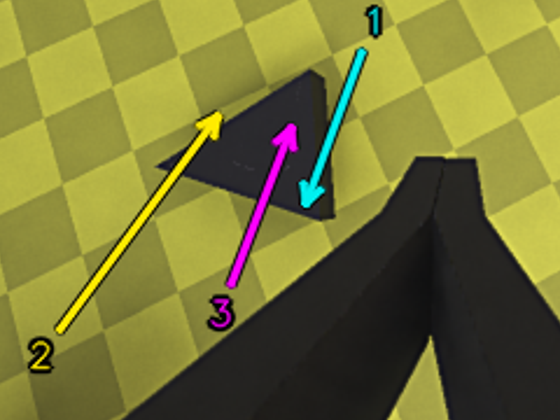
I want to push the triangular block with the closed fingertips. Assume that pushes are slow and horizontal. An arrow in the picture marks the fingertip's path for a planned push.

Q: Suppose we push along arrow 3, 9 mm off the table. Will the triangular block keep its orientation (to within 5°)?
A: No.
